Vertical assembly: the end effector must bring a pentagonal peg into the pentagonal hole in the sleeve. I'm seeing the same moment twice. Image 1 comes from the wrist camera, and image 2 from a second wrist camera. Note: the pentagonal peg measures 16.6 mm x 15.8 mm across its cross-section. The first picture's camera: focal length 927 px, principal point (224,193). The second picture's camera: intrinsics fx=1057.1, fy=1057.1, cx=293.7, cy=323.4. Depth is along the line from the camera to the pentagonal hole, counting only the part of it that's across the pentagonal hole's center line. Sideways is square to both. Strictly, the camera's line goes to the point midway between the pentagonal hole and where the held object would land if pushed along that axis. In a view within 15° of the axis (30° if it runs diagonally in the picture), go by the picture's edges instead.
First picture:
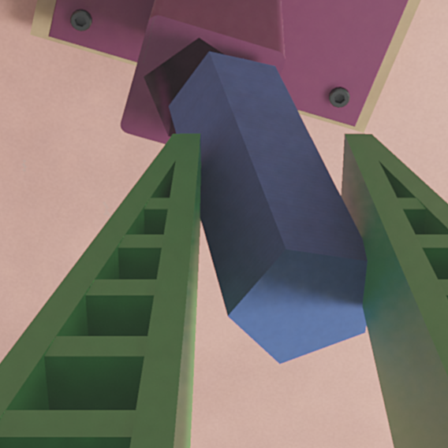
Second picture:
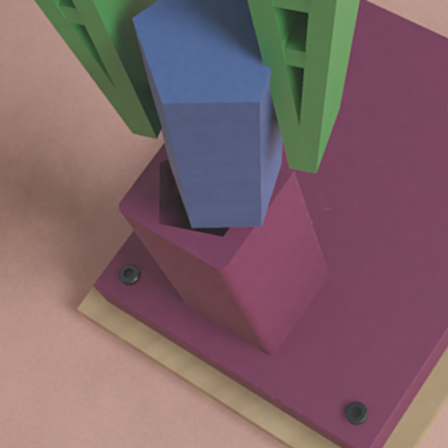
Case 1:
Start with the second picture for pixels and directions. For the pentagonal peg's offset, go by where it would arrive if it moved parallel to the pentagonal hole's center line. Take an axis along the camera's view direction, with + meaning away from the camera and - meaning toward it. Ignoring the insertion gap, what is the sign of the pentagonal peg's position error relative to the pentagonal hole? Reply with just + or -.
-
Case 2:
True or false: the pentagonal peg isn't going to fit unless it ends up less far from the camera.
False
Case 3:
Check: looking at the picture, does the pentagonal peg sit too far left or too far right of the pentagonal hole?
Too far right
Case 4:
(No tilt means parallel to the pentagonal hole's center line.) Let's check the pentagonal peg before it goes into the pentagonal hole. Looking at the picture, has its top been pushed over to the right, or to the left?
Right
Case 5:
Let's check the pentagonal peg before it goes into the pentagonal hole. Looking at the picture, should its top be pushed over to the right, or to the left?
Left
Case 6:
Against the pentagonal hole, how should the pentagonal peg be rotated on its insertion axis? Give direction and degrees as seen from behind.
Clockwise 17°
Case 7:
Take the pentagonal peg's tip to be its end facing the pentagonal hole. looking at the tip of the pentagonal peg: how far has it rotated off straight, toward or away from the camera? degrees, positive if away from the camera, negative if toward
+12°
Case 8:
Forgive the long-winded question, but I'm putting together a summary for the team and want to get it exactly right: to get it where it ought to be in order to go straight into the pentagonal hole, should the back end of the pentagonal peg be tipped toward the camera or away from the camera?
Away
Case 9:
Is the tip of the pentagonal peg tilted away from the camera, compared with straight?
Yes
